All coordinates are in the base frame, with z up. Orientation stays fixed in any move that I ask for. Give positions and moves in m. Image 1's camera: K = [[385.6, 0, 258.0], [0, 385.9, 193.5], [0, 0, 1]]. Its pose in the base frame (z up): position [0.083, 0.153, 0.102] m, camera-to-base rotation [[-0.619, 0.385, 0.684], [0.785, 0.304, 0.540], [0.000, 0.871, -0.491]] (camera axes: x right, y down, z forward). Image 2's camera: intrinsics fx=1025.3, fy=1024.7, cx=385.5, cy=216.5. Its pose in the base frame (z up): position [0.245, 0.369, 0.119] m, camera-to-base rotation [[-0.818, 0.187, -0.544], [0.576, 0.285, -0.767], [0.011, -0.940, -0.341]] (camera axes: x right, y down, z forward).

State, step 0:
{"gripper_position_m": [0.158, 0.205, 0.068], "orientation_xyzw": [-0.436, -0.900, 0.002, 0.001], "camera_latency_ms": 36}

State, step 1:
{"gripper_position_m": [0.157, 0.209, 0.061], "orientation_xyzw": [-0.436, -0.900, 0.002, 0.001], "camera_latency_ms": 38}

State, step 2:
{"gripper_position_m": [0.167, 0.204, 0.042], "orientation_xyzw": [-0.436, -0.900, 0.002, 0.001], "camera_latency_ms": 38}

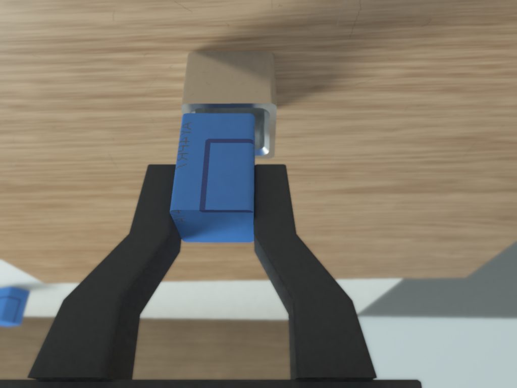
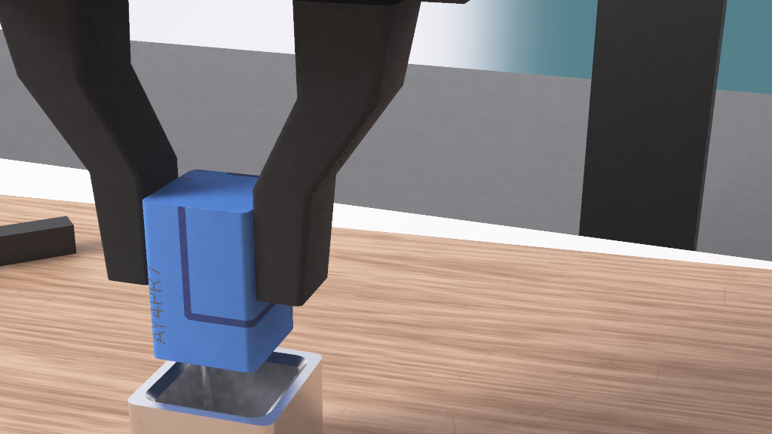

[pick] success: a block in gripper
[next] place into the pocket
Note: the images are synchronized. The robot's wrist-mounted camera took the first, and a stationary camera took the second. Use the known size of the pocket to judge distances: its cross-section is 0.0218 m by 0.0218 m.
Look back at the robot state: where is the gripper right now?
[0.167, 0.204, 0.042]
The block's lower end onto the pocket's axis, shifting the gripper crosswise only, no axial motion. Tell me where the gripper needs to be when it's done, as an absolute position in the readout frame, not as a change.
[0.169, 0.209, 0.042]
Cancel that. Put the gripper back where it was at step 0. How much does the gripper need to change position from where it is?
[-0.009, 0.001, 0.026]
